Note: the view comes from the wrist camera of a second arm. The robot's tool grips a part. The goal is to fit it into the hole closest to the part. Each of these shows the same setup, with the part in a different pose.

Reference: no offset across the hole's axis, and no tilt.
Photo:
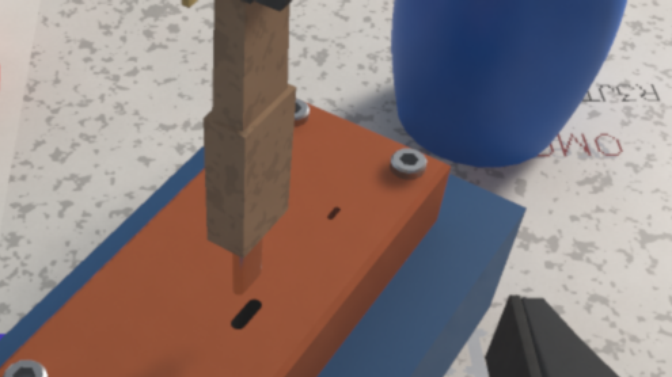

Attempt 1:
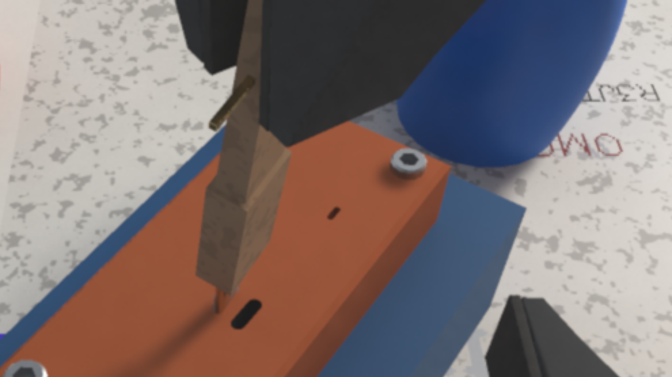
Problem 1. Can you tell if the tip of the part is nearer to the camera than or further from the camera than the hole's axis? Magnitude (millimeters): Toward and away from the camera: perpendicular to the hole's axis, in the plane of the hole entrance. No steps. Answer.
Further, 2.4 mm
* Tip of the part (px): [225, 299]
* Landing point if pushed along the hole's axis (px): [225, 301]

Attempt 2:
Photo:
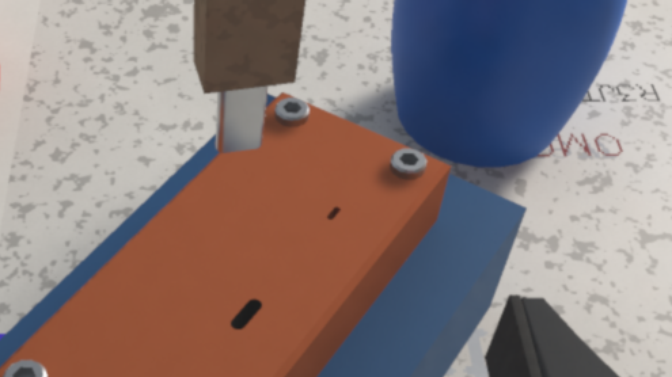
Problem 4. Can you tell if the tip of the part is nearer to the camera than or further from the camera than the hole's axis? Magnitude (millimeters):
Further, 3.9 mm
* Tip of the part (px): [238, 146]
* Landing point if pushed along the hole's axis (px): [237, 293]

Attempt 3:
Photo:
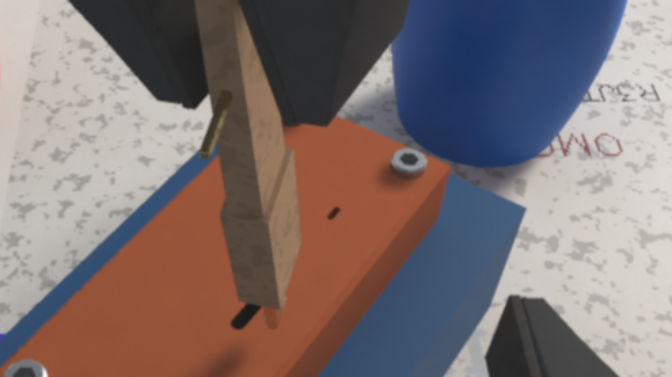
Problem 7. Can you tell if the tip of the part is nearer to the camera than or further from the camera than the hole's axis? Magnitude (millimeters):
Nearer, 2.2 mm
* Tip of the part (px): [276, 312]
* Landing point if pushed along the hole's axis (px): [275, 327]
